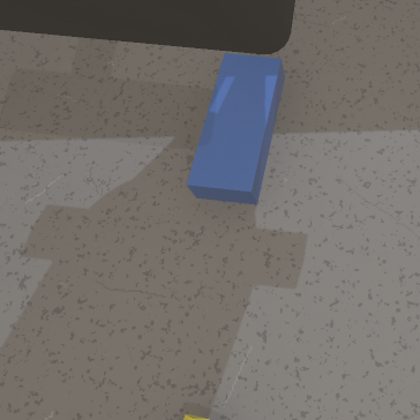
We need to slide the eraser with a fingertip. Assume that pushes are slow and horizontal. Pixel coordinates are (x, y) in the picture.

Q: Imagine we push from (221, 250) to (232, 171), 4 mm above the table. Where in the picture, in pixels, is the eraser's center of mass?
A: (240, 126)

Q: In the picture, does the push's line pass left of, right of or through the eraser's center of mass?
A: Through it

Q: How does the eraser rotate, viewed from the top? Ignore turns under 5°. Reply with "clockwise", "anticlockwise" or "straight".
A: straight
